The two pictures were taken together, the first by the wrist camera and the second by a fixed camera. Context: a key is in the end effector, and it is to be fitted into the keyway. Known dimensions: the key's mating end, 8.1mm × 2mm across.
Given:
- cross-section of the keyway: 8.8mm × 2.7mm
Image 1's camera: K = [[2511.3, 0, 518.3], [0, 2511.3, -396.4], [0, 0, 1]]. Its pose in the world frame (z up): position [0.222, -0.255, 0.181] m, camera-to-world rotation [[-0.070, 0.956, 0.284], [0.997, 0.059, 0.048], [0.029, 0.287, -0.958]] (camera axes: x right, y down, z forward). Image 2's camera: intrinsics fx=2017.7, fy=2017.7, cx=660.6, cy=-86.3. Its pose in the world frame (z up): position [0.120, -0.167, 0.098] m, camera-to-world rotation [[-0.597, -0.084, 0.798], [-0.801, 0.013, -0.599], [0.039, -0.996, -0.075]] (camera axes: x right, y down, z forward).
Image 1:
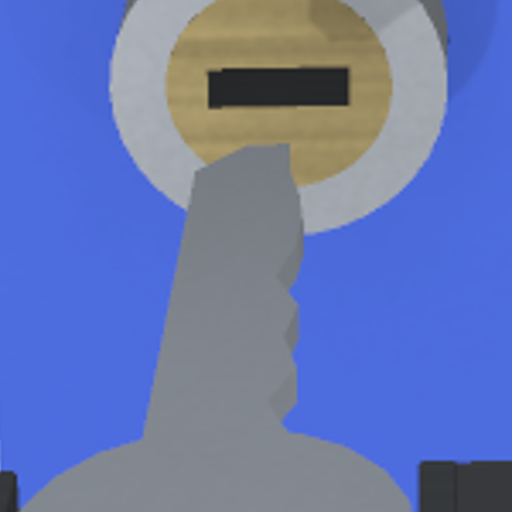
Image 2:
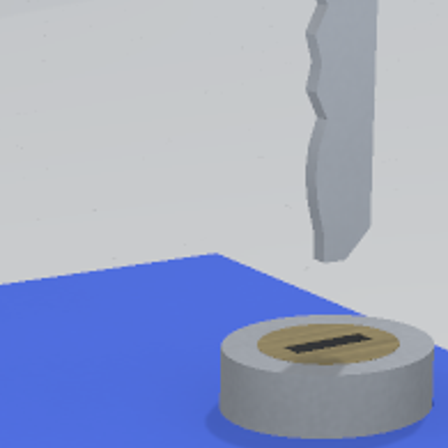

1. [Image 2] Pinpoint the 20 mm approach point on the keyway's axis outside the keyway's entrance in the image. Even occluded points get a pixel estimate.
(334, 146)

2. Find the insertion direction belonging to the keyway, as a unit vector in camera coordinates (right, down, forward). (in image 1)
[-0.03, -0.29, 0.96]

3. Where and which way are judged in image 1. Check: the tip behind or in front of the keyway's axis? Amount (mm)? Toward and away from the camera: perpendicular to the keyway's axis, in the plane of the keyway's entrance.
Behind, 0.3 mm

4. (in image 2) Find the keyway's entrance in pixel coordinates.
(328, 343)

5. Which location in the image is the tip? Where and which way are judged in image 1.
(269, 159)

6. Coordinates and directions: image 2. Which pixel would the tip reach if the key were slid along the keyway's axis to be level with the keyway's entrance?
(327, 342)

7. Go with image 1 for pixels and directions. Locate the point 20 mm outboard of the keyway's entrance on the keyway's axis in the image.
(256, 259)

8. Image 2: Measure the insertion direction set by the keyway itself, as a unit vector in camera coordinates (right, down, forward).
[-0.04, 1.00, 0.08]

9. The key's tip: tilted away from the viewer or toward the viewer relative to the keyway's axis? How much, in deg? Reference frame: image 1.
0 degrees

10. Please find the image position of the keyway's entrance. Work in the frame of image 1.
(279, 87)

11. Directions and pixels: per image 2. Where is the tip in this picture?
(329, 259)

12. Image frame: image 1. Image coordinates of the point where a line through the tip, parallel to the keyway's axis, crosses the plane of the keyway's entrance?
(278, 91)

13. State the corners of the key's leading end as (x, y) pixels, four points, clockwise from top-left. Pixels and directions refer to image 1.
(248, 144), (289, 143), (290, 173), (249, 174)

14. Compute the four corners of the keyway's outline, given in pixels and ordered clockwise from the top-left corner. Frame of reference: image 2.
(283, 347), (358, 333), (373, 339), (297, 354)

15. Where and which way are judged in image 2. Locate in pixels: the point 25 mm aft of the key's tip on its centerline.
(337, 10)

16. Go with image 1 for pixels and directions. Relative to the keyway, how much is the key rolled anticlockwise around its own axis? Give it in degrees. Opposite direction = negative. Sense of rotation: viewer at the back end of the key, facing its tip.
0

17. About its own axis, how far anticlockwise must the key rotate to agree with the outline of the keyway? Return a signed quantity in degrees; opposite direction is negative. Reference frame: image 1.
0

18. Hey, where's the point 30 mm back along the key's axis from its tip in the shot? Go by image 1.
(224, 473)

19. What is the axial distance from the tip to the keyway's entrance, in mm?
8.5 mm

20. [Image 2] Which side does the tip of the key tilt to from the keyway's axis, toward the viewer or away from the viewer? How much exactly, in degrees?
0 degrees
